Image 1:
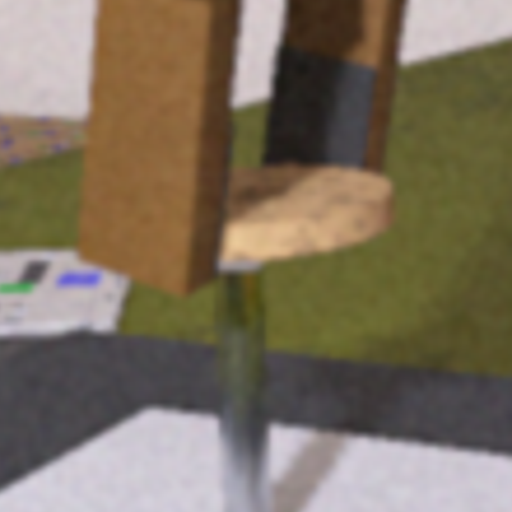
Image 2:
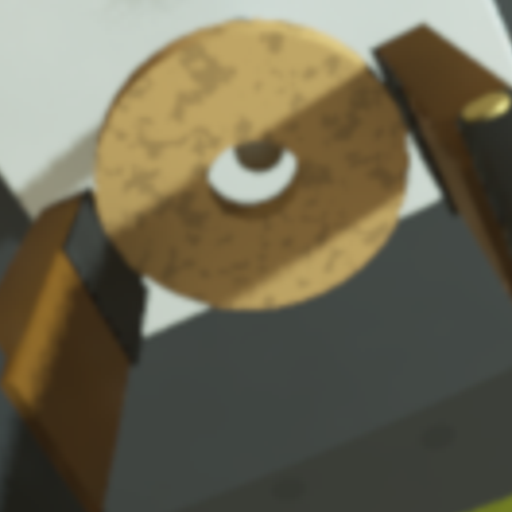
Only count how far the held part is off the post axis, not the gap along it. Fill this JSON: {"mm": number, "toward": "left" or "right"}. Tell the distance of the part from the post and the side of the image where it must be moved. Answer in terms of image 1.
{"mm": 2, "toward": "left"}
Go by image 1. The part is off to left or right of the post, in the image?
Right
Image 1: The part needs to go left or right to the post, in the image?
Left
